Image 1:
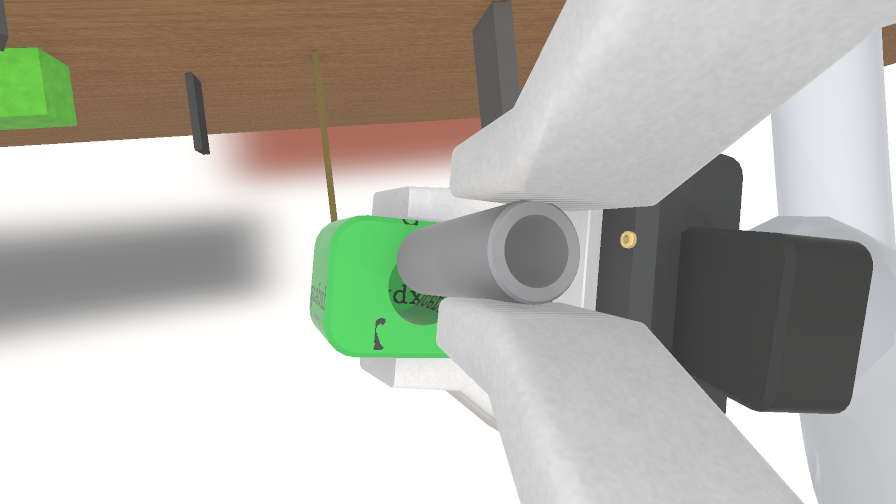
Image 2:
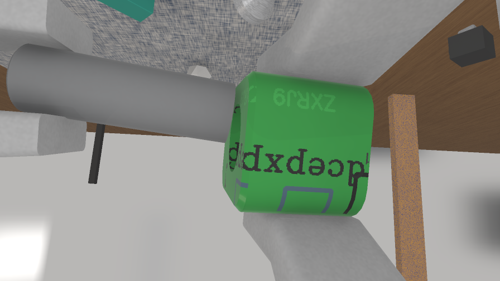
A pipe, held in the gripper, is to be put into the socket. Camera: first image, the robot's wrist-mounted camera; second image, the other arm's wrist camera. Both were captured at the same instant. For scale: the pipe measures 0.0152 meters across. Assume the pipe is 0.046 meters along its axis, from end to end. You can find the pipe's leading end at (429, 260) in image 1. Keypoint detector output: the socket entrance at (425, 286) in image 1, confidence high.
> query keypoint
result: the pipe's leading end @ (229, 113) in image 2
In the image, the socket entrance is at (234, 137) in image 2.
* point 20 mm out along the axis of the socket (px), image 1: (459, 295)
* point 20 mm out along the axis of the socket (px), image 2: (152, 129)
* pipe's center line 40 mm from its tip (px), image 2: (56, 83)
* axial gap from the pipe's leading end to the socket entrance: 1.8 mm
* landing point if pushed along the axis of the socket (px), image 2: (236, 114)
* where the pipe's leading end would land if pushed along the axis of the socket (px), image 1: (426, 260)

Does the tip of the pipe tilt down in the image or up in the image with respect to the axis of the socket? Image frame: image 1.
down

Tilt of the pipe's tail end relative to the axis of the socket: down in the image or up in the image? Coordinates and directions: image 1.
up

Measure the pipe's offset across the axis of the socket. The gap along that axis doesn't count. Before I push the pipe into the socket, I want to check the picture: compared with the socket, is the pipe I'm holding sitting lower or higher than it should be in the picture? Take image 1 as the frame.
higher

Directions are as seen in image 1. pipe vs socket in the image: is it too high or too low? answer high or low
high

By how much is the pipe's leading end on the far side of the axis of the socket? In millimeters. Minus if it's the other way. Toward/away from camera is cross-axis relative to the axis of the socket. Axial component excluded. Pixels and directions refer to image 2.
0.6
